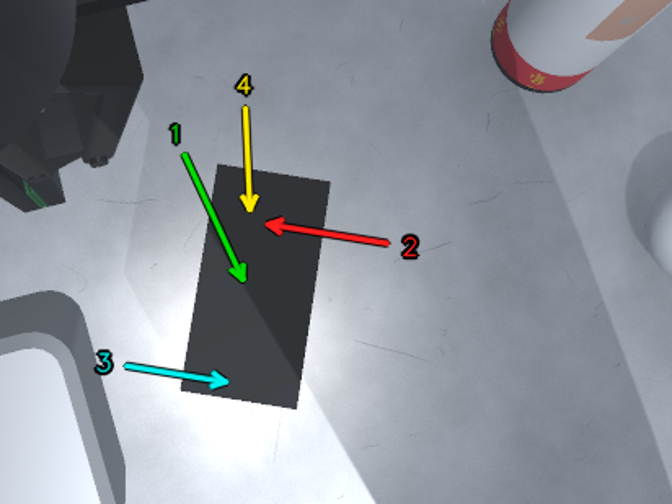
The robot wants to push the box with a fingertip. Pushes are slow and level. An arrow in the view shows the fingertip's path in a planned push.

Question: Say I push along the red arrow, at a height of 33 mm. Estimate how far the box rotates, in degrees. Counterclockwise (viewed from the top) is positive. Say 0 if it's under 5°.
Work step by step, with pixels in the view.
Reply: The push goes from [387, 243] to [268, 224].
In the view, it goes mostly left.
The center of mass is at [252, 294].
The push's line passes above the center of mass.
Pushing left, above the center of mass, turns it counterclockwise.
Answer: 46
